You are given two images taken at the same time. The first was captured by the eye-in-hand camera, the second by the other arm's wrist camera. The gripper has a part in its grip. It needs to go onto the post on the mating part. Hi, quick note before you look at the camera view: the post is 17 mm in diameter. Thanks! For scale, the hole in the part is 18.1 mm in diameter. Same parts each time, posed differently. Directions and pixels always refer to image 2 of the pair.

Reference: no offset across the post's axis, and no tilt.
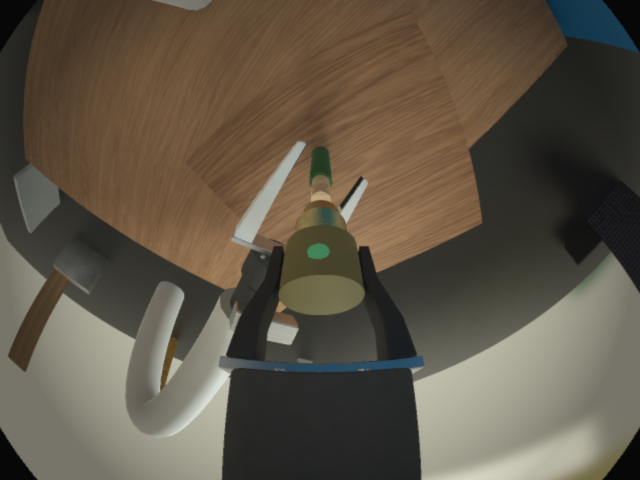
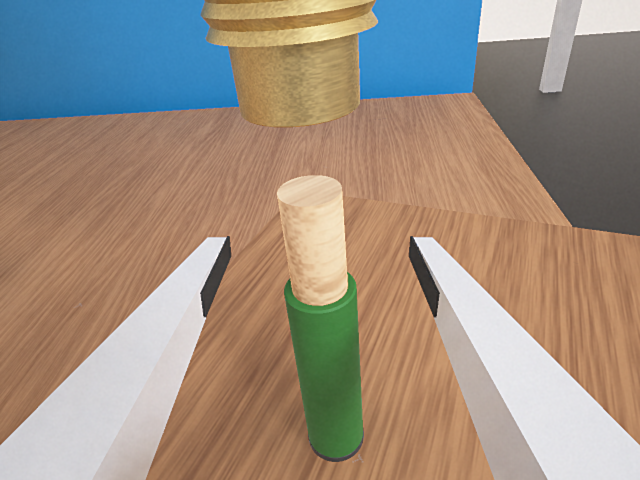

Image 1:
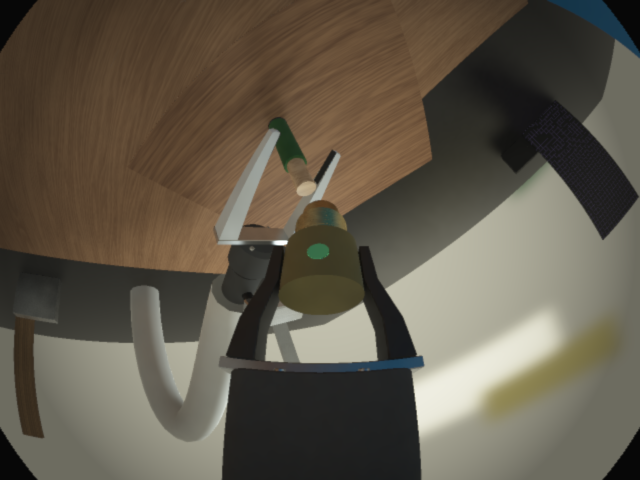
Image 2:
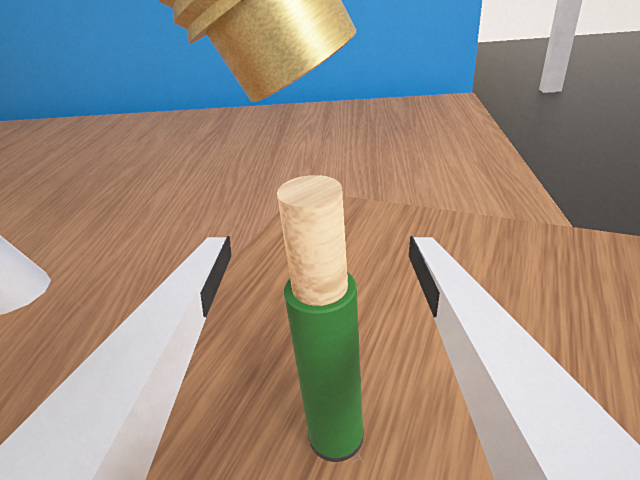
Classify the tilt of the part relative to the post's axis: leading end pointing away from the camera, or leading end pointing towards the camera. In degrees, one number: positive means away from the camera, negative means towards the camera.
-6
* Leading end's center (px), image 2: [302, 66]
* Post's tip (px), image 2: [309, 189]
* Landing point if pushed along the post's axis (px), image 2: [314, 187]
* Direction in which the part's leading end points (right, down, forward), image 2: [0.52, 0.74, 0.43]

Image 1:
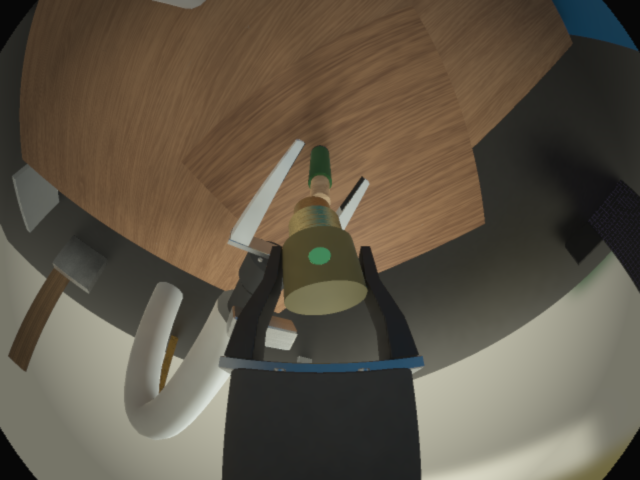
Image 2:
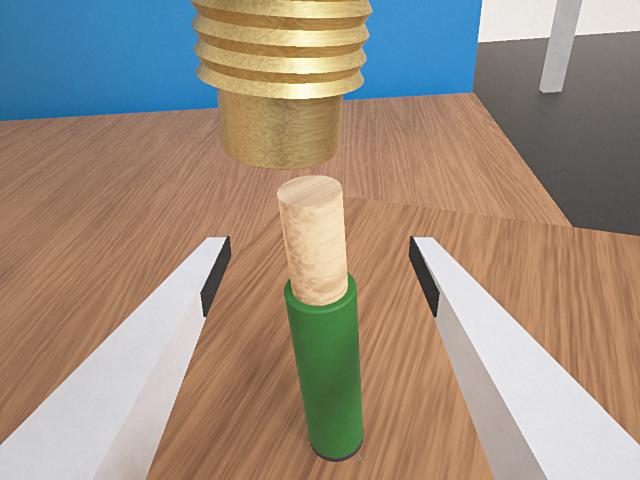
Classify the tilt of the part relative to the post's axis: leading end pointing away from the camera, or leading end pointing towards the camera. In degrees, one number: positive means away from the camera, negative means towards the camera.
1
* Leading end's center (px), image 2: [279, 144]
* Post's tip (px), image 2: [309, 189]
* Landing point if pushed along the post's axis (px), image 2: [287, 195]
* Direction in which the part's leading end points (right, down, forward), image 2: [-0.07, 0.82, 0.57]

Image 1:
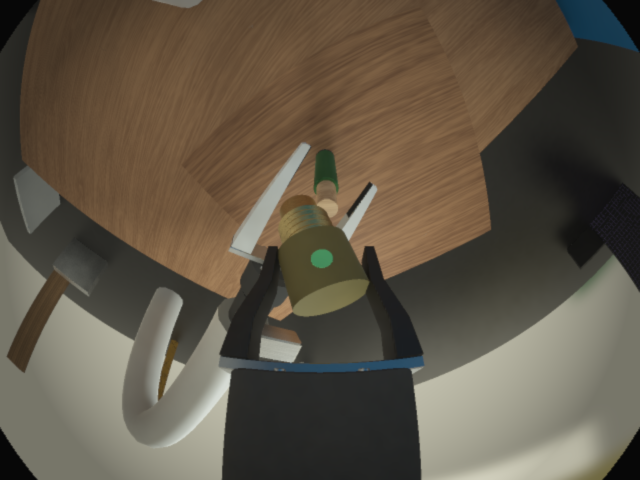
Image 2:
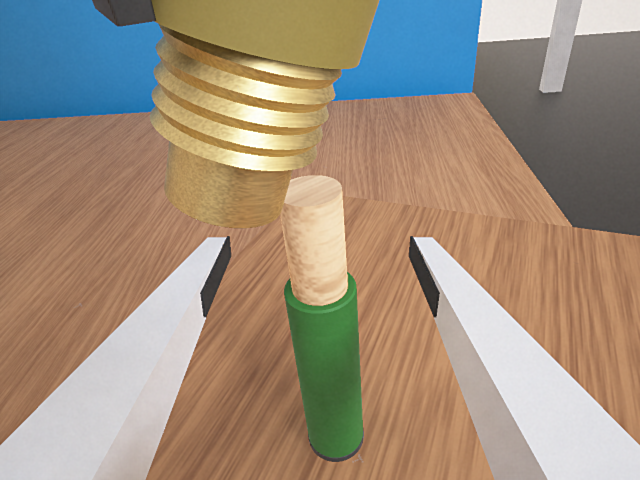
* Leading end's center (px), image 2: [225, 195]
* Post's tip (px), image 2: [309, 189]
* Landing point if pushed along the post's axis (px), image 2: [229, 213]
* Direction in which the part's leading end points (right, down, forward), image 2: [-0.28, 0.80, 0.52]

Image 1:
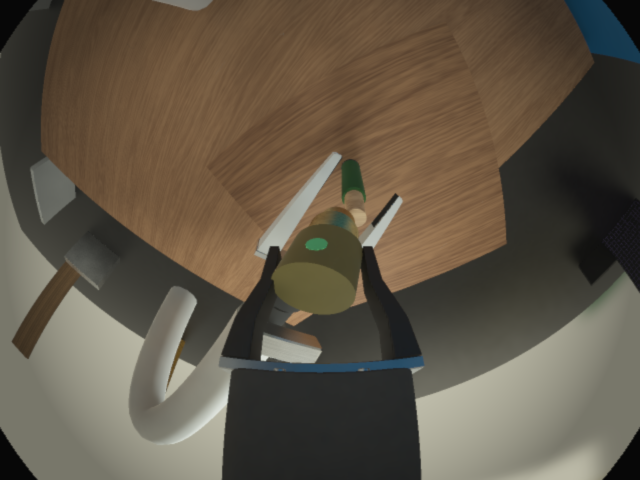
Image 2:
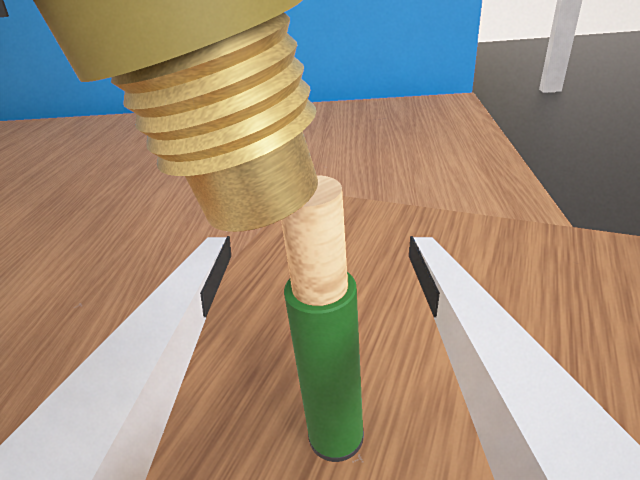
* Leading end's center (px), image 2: [262, 197]
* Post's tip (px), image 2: [309, 189]
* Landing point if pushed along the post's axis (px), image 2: [265, 212]
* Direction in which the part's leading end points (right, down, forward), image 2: [0.27, 0.79, 0.56]

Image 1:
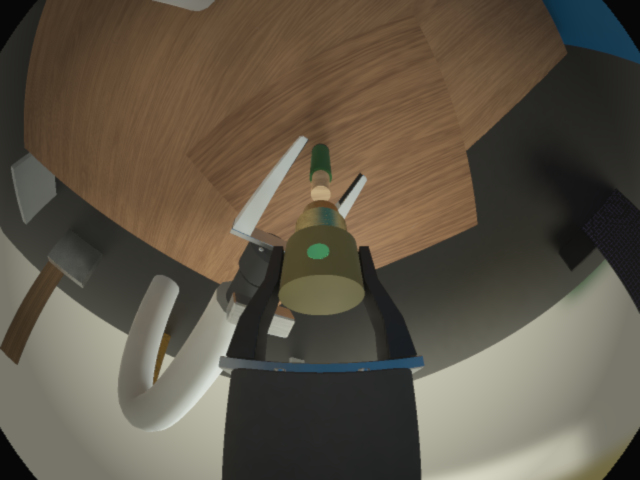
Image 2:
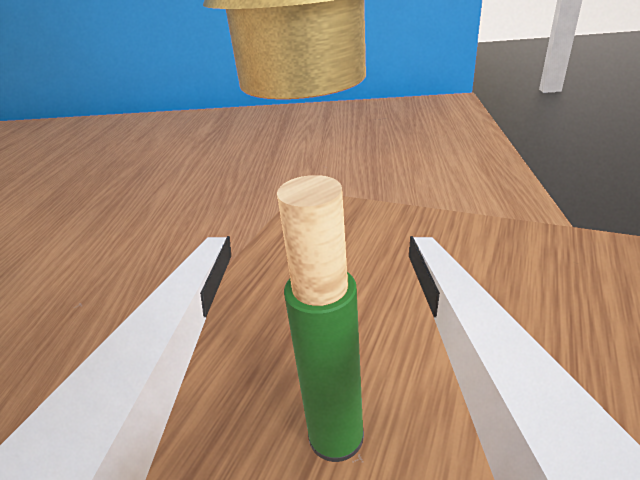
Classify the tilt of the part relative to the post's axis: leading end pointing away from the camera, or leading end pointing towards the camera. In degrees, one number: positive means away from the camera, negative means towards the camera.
0
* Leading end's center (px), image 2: [302, 80]
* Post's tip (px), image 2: [309, 189]
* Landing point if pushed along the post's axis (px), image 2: [314, 192]
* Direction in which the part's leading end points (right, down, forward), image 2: [0.08, 0.82, 0.57]
